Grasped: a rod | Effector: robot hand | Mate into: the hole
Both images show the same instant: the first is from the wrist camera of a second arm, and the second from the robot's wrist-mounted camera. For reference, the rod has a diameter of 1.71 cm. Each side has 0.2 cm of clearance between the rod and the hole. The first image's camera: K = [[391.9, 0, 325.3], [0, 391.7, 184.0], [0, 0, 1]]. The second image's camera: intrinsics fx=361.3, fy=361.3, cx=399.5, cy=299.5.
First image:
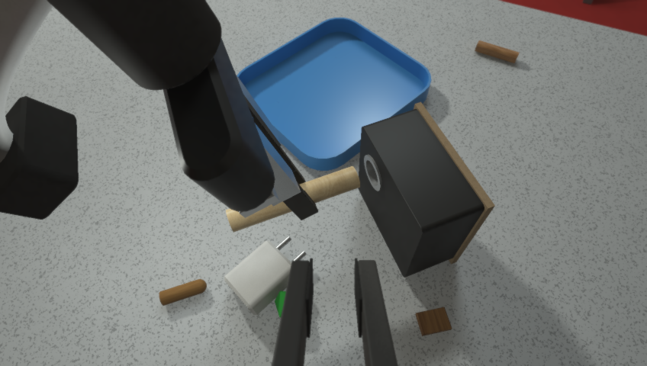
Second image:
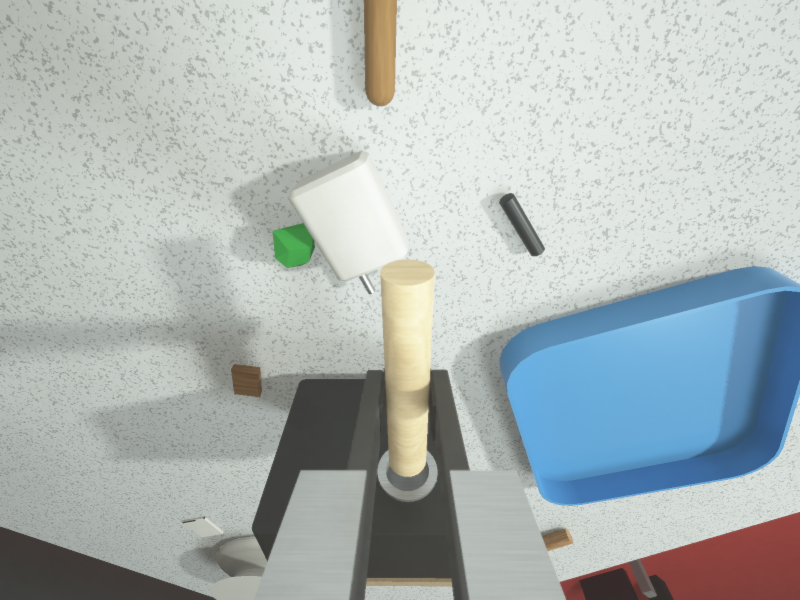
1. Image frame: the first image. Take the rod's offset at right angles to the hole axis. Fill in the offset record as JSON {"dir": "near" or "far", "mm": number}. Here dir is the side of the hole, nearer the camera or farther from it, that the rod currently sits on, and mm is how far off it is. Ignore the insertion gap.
{"dir": "near", "mm": 2.6}

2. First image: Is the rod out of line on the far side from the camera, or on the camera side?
On the camera side, 2.6 mm.
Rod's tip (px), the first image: [355, 176]
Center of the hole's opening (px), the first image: [371, 173]
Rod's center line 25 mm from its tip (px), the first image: [324, 187]
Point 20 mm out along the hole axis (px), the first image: [347, 181]
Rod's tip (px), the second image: [407, 458]
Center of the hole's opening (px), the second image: [407, 469]
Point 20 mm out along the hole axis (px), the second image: [407, 444]
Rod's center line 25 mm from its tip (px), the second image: [407, 423]
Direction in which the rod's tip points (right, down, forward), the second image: [0.01, 0.84, 0.55]
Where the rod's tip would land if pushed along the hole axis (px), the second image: [407, 475]
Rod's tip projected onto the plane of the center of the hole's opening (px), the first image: [372, 171]
